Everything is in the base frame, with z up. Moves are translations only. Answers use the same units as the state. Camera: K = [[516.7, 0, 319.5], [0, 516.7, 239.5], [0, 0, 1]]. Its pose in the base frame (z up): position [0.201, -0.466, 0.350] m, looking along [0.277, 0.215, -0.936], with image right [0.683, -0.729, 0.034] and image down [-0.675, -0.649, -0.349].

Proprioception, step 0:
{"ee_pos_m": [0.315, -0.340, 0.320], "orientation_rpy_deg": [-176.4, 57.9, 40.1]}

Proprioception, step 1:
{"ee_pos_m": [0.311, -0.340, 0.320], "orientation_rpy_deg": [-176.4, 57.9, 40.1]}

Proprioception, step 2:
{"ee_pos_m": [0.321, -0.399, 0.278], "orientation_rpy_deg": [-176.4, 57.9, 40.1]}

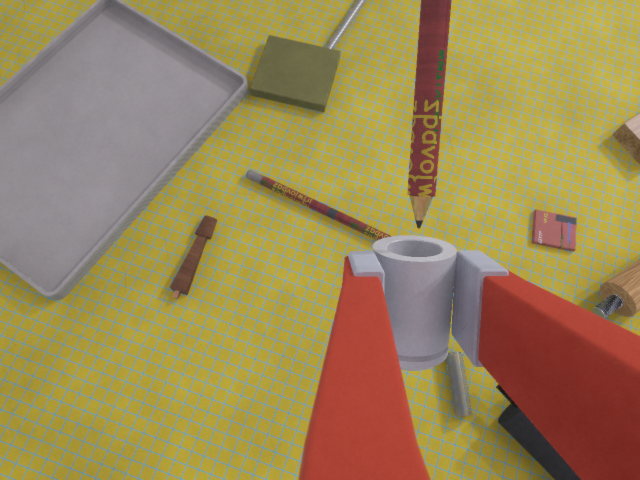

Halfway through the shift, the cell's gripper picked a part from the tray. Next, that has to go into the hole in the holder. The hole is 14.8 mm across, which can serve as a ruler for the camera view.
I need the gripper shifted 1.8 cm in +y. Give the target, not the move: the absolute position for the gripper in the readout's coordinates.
[0.321, -0.381, 0.278]
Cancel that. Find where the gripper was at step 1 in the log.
[0.311, -0.340, 0.320]
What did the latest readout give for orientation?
[-176.4, 57.9, 40.1]
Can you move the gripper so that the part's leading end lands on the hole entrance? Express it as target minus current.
[-0.002, -0.002, -0.007]
